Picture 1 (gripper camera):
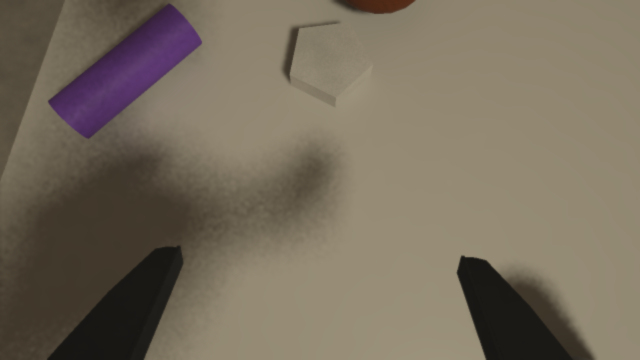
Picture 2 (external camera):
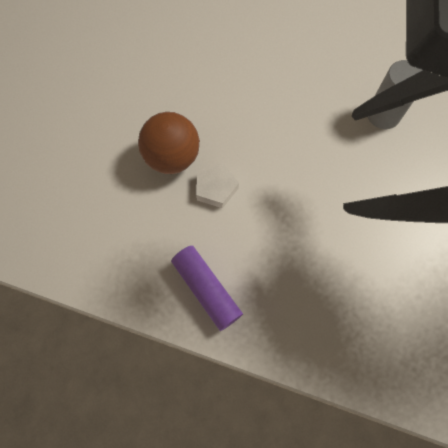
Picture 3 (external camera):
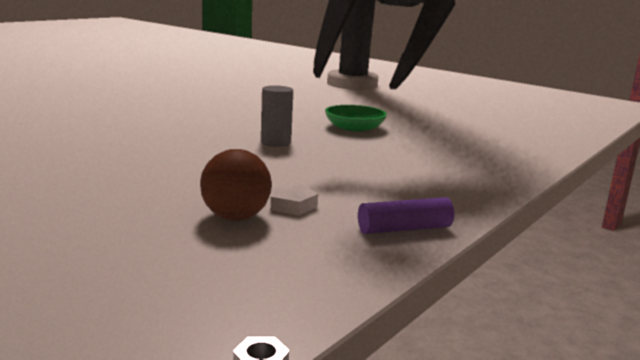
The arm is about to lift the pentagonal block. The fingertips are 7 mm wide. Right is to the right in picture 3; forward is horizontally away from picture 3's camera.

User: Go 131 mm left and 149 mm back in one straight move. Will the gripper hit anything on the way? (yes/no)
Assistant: no
